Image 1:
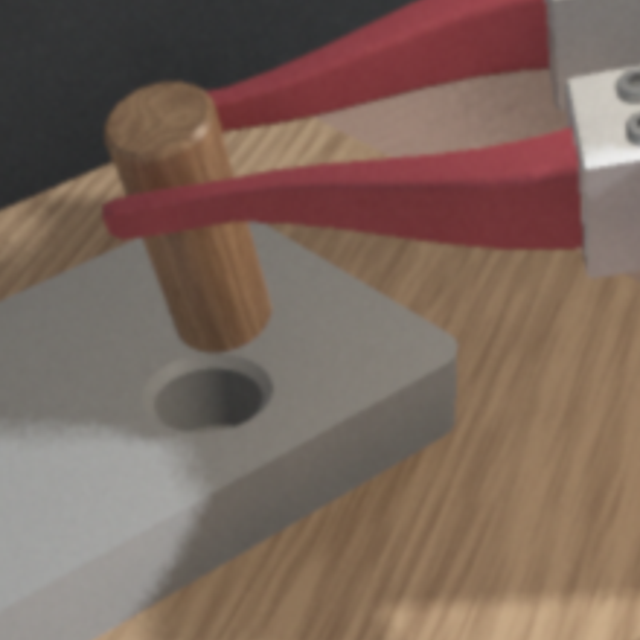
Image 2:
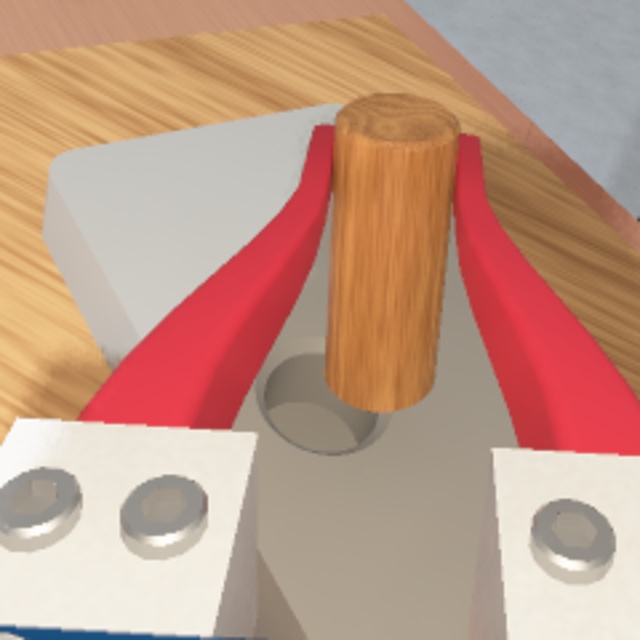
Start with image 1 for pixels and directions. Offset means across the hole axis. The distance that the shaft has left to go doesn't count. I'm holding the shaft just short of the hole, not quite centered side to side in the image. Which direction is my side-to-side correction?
Leftward.
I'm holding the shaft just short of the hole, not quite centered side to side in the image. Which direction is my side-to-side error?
Rightward.
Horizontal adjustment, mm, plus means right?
-3.8 mm
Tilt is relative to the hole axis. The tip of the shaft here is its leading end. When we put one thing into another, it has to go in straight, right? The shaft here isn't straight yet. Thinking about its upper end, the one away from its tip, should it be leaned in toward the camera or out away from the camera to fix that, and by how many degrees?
Out away from the camera, 12 degrees.
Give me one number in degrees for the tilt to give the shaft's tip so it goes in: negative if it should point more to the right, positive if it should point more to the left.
+9°
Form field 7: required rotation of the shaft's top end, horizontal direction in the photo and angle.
Right, 9°
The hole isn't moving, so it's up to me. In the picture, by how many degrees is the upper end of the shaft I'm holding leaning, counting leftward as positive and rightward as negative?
9°
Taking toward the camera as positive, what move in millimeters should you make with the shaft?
5.7 mm
